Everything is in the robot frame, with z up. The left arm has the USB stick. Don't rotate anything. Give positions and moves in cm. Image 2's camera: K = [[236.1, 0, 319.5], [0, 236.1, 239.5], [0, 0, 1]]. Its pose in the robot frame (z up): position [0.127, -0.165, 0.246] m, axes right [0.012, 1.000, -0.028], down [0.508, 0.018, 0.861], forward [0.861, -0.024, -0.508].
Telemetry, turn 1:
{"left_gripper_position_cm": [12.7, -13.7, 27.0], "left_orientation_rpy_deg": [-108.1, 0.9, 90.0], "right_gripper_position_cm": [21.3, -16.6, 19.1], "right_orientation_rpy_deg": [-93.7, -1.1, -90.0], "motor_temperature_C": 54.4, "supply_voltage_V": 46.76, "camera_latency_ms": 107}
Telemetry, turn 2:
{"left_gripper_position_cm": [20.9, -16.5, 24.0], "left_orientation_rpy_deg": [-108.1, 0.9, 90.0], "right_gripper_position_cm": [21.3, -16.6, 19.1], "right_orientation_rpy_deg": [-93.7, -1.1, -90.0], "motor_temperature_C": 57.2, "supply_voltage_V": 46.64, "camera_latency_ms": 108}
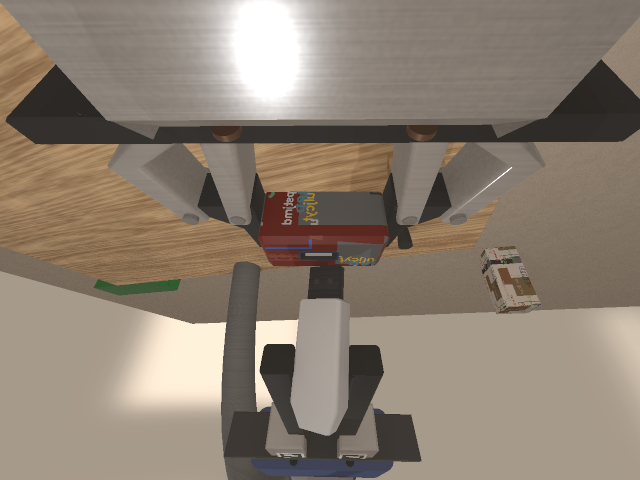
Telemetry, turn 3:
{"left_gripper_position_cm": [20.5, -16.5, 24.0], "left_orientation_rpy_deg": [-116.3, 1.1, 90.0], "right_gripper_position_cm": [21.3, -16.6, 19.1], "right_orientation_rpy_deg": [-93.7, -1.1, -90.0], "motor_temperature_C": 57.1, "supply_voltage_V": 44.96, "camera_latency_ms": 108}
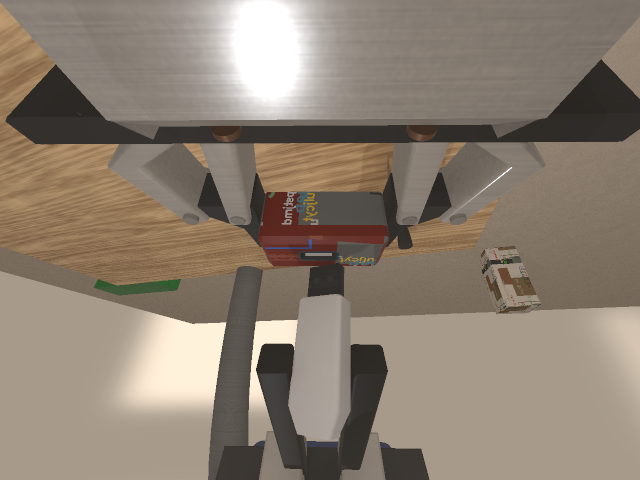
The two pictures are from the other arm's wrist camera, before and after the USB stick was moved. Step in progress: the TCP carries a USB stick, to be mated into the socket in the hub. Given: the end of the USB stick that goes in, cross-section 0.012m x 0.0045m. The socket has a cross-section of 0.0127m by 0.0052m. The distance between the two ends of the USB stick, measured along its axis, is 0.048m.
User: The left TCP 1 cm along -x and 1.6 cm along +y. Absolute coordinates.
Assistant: [19.5, -14.9, 24.0]
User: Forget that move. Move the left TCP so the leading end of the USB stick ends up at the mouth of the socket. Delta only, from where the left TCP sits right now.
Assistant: [-0.4, -0.3, -0.3]
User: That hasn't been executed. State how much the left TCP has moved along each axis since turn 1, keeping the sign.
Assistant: [7.8, -2.8, -3.0]
